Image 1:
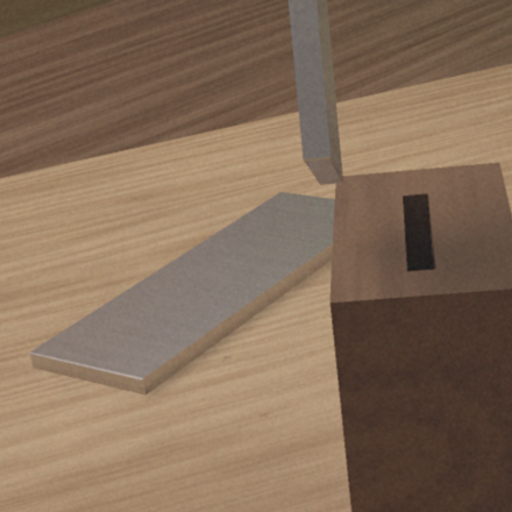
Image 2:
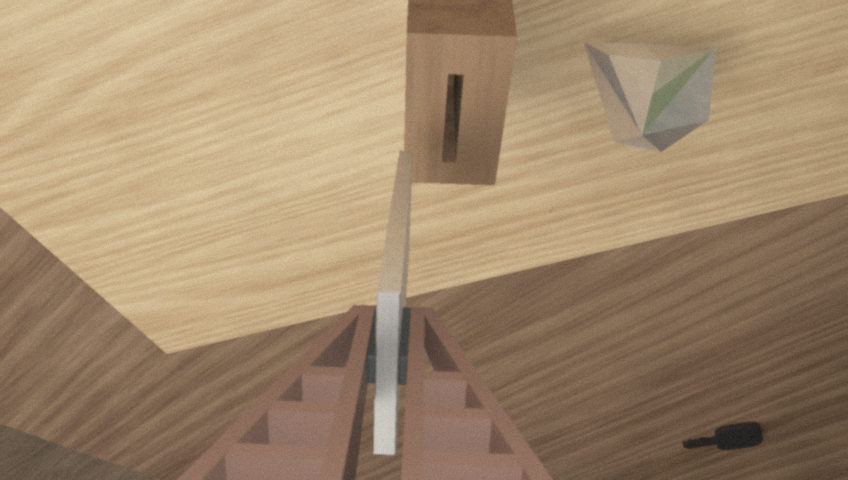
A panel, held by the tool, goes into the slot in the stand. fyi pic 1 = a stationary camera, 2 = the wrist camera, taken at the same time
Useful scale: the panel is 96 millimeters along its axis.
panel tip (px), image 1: [324, 172]
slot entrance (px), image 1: [418, 230]
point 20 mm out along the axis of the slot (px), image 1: [409, 109]
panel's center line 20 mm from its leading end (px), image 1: [312, 36]
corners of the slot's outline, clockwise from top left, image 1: [402, 195], [428, 193], [436, 269], [407, 271]
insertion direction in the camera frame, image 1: [0.12, 0.89, 0.44]
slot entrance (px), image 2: [452, 120]
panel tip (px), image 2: [404, 203]
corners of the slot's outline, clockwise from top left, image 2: [447, 73], [464, 74], [455, 162], [441, 162]
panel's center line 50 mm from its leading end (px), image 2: [397, 270]
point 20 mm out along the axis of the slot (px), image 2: [453, 167]
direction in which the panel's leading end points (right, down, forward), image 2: [0.01, -0.36, 0.93]
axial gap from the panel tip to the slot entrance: 17.1 mm
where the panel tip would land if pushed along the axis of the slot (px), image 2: [405, 163]
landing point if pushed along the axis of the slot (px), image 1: [335, 279]
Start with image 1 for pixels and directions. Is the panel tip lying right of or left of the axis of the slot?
left
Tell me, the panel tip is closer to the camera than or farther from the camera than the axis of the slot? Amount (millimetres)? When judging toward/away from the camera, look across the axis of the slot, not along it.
closer, 16.3 mm
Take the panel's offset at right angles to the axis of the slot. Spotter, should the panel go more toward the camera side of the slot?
No
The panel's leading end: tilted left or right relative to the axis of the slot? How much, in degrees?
0°
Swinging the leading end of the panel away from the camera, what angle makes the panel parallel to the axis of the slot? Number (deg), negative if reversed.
+27
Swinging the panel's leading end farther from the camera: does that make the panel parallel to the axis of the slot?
yes
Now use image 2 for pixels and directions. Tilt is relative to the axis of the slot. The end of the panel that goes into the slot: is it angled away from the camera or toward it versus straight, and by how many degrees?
Away from the camera, 27°
